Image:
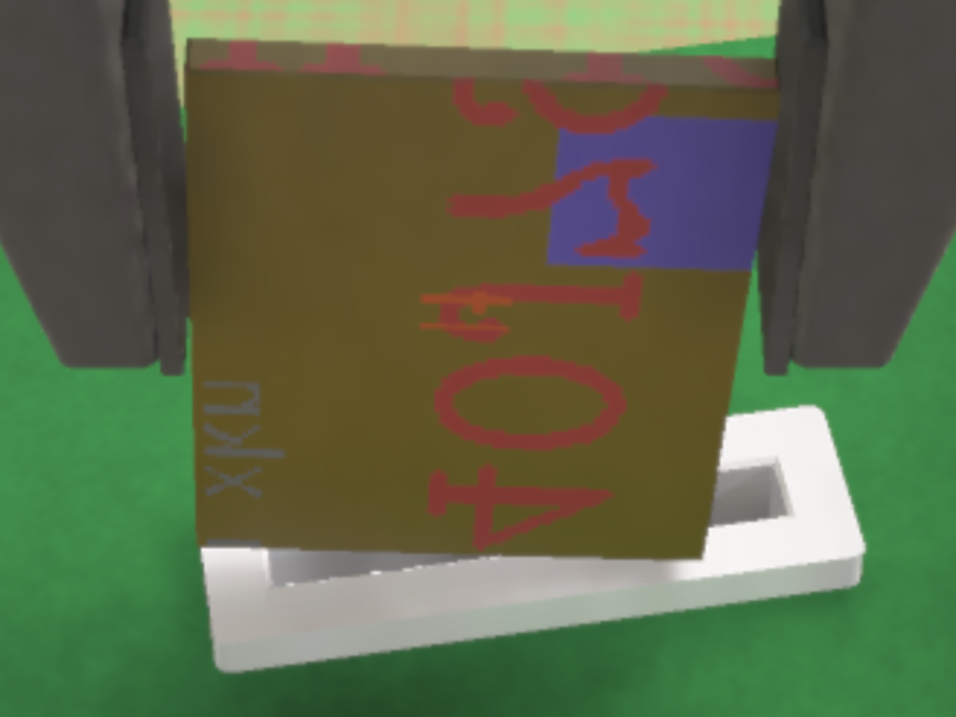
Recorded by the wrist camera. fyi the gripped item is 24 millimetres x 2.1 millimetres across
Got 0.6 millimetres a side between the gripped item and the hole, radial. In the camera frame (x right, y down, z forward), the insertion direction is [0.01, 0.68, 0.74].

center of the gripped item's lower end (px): [450, 539]
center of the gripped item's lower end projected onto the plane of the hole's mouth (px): [451, 563]

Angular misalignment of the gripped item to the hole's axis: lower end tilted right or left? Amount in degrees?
3 degrees left

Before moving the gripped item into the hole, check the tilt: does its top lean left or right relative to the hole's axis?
right
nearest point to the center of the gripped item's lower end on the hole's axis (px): [526, 496]

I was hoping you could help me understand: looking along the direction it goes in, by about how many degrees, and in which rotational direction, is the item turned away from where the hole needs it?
9° clockwise

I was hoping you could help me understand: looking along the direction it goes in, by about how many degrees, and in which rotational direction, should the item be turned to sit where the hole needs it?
9° counterclockwise
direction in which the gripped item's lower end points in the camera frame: [-0.05, 0.66, 0.75]
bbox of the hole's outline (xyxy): [264, 460, 788, 583]
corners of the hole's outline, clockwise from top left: [264, 528], [773, 460], [788, 513], [272, 583]

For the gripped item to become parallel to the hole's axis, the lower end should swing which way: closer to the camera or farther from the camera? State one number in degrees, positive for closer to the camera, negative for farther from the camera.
+1

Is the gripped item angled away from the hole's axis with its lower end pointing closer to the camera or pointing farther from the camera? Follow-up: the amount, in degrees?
1 degree farther

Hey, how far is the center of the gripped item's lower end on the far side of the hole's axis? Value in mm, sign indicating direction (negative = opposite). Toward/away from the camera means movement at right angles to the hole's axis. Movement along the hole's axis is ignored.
-2.6
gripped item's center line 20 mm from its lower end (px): [469, 260]
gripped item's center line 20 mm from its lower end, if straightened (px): [442, 252]
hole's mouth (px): [526, 520]
